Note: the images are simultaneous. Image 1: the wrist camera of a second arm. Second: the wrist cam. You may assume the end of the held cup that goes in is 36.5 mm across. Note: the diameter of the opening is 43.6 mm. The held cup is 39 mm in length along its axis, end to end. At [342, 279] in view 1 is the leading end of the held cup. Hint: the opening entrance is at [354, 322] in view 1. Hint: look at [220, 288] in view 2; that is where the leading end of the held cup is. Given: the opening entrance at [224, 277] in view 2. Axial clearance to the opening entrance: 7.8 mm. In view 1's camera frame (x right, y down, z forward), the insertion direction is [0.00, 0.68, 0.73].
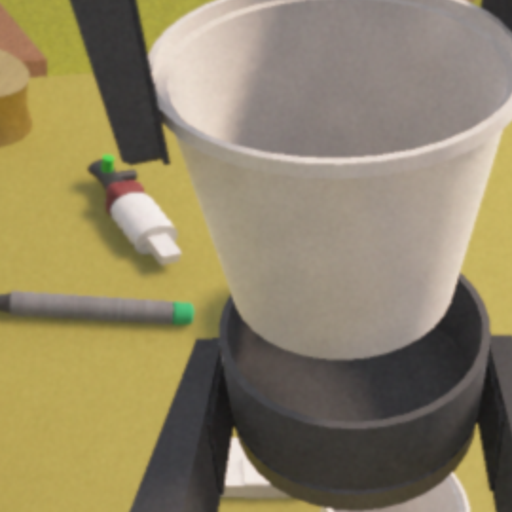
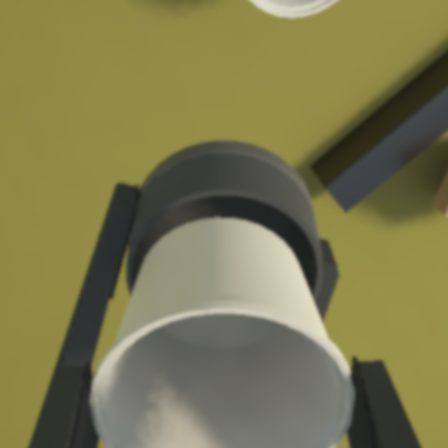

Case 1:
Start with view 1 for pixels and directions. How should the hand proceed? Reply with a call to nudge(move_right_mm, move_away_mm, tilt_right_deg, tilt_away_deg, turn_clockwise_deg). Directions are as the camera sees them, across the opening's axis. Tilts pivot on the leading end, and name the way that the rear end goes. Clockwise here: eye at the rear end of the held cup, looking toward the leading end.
nudge(1.9, -2.3, 0, 0, 0)
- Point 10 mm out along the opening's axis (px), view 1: [354, 277]
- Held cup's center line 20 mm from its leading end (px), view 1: [340, 177]
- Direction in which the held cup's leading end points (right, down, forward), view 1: [0.00, 0.68, 0.73]
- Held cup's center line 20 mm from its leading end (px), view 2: [221, 346]
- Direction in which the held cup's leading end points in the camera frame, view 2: [-0.02, -0.69, 0.73]
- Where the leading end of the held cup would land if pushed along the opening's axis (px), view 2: [219, 267]
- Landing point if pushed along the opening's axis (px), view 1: [343, 313]
